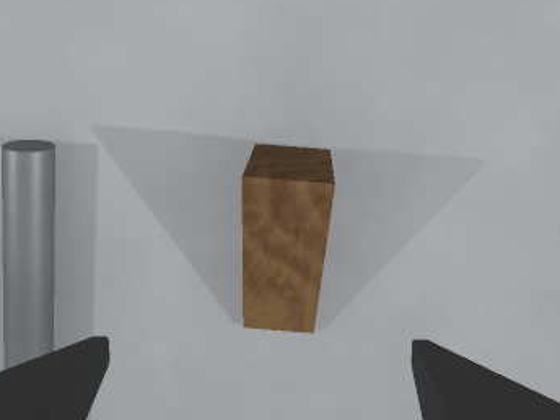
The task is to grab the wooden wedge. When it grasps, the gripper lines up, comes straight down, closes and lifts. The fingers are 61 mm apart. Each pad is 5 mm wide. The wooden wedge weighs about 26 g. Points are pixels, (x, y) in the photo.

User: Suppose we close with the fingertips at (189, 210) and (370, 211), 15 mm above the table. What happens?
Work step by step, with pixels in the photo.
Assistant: Way in: clear.
The fingers overlap it by 19 mm from their tips.
Width at the pads: 27 mm
Once gripped, the pads press on it head-on.
Weight: about 26 g
Center of mass: (286, 227), 6 mm horizontally from the middle of where it's gripped
The pads can hold that.
Answer: It's held firmly, and lifts cleanly.
